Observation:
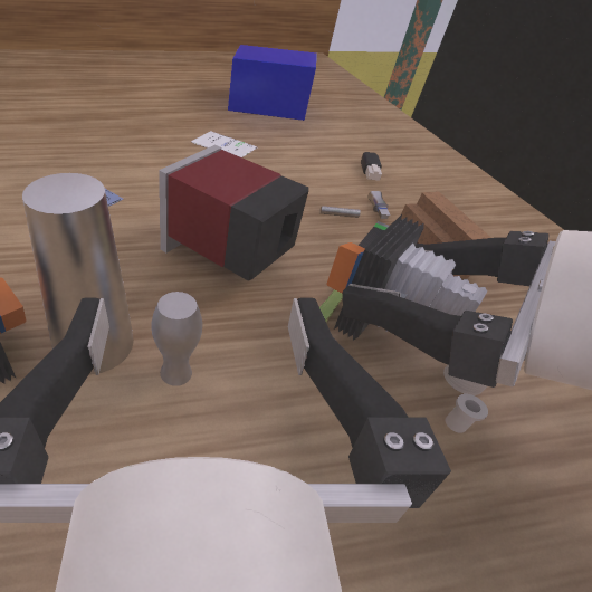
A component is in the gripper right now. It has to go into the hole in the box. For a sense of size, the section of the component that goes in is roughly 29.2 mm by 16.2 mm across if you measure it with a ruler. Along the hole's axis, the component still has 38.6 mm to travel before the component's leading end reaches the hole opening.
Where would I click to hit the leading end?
(338, 260)
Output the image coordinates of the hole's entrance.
(287, 230)
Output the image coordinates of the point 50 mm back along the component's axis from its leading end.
(422, 299)
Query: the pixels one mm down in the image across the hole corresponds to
1.6
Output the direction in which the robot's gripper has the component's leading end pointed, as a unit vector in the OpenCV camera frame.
[-0.75, -0.48, 0.46]
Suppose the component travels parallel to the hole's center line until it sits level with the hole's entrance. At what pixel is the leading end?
(284, 233)
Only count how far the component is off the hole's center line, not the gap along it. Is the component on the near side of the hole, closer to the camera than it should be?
Yes
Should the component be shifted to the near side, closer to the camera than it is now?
No
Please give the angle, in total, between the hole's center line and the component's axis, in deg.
1°
